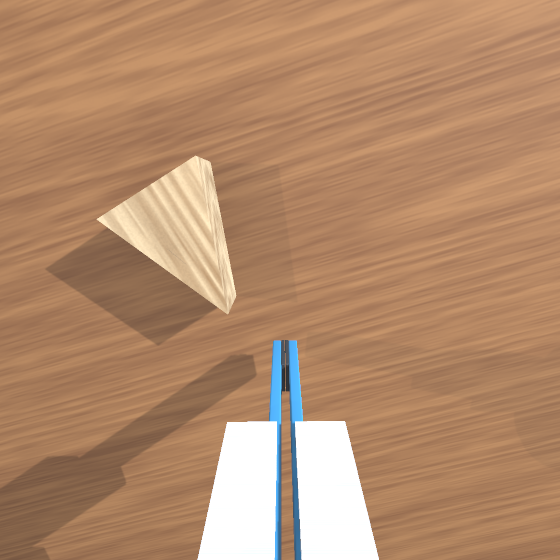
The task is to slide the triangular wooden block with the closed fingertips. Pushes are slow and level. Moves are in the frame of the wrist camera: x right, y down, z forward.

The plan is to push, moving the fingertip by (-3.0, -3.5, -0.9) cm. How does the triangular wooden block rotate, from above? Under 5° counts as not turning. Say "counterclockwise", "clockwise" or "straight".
clockwise

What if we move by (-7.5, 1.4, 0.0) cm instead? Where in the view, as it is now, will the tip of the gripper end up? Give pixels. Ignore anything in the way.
(108, 384)

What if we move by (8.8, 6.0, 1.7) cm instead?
(467, 469)
